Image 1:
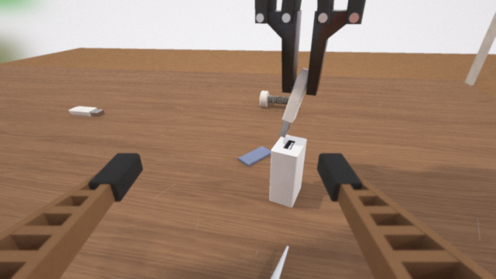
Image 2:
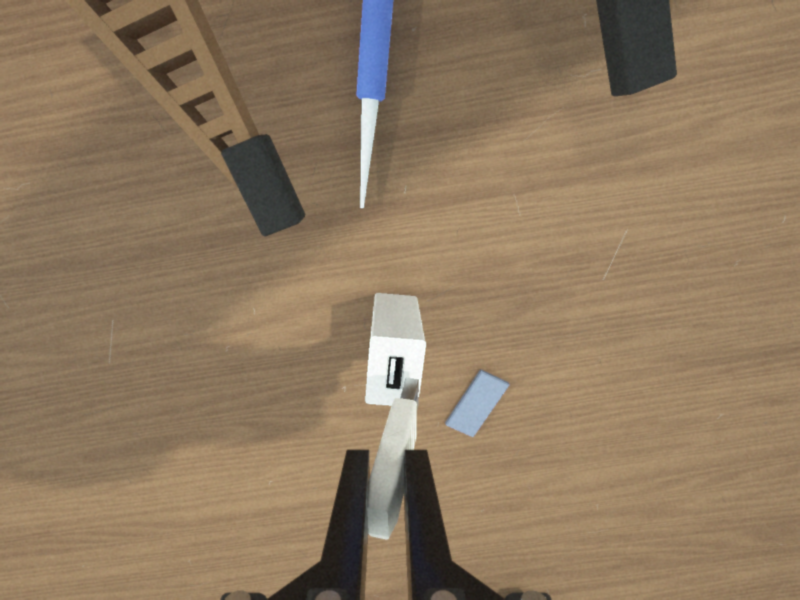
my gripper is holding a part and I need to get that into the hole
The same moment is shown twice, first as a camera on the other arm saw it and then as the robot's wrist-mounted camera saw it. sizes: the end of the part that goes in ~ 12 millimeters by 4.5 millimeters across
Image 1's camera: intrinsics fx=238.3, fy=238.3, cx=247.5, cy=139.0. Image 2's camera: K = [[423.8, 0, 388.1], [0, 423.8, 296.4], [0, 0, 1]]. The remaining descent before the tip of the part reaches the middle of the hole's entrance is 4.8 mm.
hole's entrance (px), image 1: (289, 144)
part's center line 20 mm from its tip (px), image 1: (292, 108)
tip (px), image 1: (283, 134)
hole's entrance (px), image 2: (394, 372)
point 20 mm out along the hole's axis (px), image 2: (395, 406)
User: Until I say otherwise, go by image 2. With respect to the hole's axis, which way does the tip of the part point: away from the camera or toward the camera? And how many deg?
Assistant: 11.0° toward
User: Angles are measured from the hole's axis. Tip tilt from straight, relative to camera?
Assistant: 11.0° toward the camera.
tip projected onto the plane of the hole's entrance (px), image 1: (282, 140)
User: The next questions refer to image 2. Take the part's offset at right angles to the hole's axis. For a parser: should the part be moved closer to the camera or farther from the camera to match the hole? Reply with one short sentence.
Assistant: It should be moved closer to the camera.
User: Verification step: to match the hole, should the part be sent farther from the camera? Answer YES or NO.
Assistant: NO
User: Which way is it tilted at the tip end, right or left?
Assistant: right
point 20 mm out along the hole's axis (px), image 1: (291, 118)
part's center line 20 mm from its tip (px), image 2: (400, 437)
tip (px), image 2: (412, 391)
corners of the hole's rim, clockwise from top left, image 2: (389, 356), (403, 357), (400, 389), (385, 388)
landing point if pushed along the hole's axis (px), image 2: (411, 383)
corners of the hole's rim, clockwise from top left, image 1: (288, 139), (295, 141), (290, 149), (283, 148)
